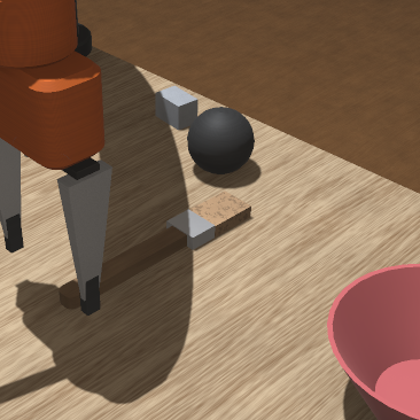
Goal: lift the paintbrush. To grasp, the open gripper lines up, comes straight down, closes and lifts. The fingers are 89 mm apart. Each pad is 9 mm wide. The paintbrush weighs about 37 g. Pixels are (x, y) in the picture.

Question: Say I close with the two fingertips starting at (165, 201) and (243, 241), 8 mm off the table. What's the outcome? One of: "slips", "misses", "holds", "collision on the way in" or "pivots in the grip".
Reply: holds
